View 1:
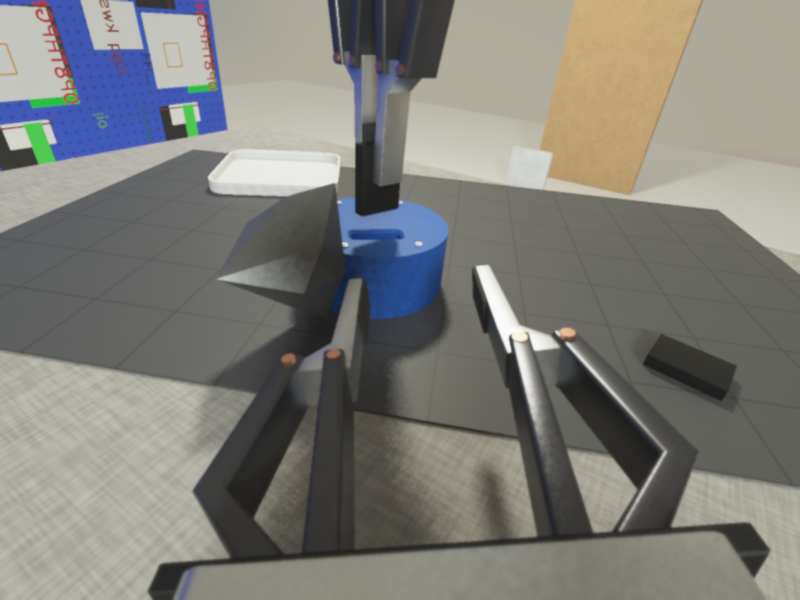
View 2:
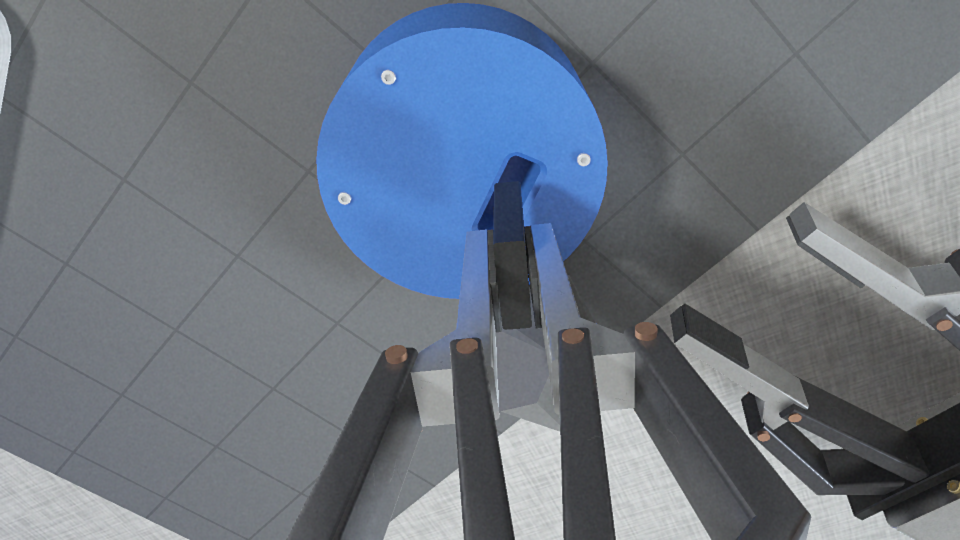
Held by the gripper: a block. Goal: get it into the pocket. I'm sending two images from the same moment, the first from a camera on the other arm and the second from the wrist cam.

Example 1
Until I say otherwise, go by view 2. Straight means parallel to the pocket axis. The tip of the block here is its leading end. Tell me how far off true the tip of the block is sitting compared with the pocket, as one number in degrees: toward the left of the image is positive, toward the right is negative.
-2°
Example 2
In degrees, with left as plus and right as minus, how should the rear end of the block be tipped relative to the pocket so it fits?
-2°
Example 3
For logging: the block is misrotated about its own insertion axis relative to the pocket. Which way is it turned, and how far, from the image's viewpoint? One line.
counterclockwise 30 degrees
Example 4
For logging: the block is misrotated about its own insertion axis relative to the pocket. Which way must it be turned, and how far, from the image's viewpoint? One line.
clockwise 30 degrees
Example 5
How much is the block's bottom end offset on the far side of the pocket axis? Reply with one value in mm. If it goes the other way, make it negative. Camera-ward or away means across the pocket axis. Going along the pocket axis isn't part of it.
0.0
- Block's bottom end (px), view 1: (377, 210)
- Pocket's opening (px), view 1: (376, 234)
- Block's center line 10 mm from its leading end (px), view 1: (377, 193)
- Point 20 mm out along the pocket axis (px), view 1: (377, 203)
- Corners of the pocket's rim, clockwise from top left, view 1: (350, 230), (399, 230), (402, 238), (351, 238)
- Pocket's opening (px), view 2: (508, 201)
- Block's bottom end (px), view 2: (510, 222)
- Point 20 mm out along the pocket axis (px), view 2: (511, 229)
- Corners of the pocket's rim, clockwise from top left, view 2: (512, 155), (543, 168), (505, 243), (475, 232)
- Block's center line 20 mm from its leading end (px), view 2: (512, 252)
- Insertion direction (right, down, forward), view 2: [-0.01, -0.52, 0.86]
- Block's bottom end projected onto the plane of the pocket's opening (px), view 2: (508, 201)
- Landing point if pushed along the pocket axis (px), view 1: (376, 234)
